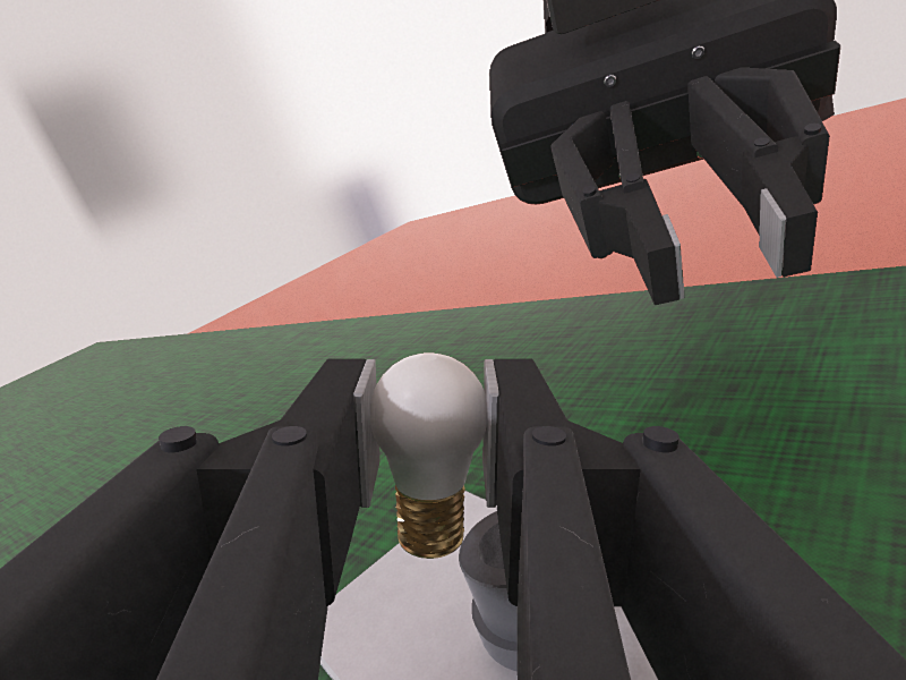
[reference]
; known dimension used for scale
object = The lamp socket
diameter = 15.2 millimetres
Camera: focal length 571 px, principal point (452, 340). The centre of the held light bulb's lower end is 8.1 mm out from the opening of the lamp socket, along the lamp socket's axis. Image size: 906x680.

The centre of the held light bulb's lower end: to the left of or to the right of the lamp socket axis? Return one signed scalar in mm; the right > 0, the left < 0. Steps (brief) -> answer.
Leading end at (431, 537), lamp socket at (512, 541)
Gap along the axis ≈ 8.1 mm
Pushed straight in, it lands at (444, 567)
Its miss has a component of 73.0 px to the left
Scale that way ≈ 4.77 px/mm
Offset = 73.0 / 4.77 = 15.3 mm
Answer: -15.3
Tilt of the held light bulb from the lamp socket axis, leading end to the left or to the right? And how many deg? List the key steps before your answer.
Leading end at (431, 537)
30 mm back along its center line: (429, 405)
If it were straight, that would be at (376, 414)
The difference has a component of 51.8 px to the right
At about 5.34 px/mm, that's 51.8 / 5.34 = 9.7 mm
Its top leans asin(9.7 / 30) = 19° that way, so its leading end points to the left
Answer: Left, 19°
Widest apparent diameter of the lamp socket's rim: 72 px
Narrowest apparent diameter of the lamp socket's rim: 48 px
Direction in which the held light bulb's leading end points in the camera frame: [0.00, 0.94, 0.33]
